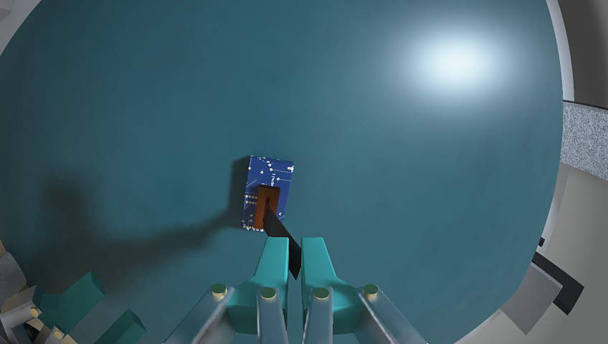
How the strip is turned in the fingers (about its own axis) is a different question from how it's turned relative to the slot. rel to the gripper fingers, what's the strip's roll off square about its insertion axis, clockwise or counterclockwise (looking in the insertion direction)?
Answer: clockwise
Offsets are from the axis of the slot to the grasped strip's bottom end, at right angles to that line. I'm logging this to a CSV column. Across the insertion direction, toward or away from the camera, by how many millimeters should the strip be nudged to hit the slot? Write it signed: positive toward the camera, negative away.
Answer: 2
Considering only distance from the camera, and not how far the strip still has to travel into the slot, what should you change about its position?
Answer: Move it closer to the camera
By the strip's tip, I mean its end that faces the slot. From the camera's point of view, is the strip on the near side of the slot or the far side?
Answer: The far side.
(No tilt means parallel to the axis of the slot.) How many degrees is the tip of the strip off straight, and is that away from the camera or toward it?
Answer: 3°, toward the camera
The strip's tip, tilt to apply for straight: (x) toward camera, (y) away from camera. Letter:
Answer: y
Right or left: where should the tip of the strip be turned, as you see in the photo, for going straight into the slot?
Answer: right
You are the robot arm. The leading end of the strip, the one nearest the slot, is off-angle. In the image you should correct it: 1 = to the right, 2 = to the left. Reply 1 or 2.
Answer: 1
